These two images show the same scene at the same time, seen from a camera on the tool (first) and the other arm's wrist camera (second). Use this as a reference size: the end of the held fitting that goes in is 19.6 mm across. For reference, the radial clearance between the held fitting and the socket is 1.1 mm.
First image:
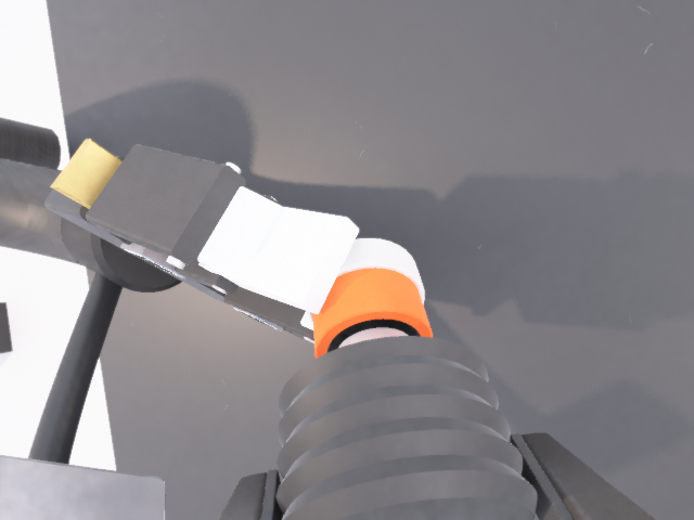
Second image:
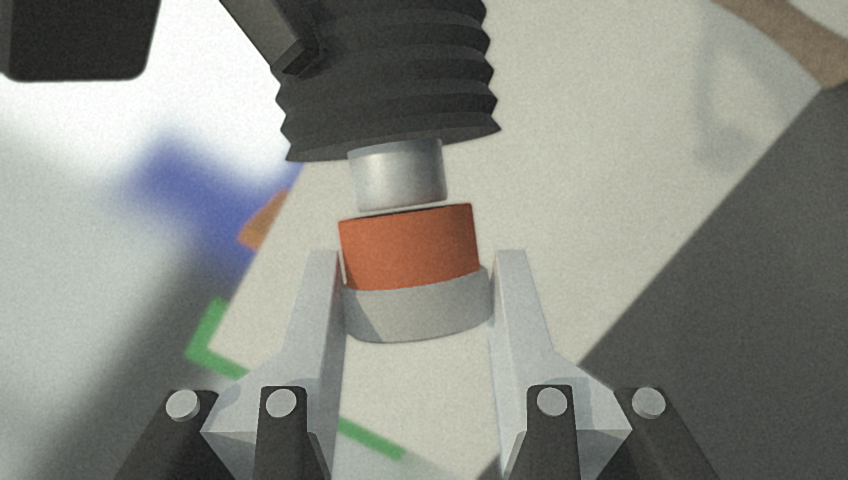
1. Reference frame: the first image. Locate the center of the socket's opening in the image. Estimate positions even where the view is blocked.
[374, 350]

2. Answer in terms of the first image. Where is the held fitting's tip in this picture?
[375, 352]

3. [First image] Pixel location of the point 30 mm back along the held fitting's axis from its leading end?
[400, 487]

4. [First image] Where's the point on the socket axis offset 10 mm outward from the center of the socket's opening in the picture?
[381, 387]

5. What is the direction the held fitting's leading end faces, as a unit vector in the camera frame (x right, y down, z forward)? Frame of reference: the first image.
[-0.10, -0.66, 0.74]

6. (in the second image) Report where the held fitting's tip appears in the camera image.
[403, 206]

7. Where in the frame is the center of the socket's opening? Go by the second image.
[404, 211]

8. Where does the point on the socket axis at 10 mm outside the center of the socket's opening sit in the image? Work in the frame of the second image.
[397, 163]

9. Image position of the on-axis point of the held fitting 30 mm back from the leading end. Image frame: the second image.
[381, 61]

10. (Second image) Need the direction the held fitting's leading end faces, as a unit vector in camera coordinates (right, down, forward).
[0.14, 0.99, 0.09]

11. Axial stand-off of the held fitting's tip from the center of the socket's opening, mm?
1 mm

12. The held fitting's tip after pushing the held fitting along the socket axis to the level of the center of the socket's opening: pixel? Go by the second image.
[403, 211]

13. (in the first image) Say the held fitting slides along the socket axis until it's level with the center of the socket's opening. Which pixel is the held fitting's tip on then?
[374, 349]
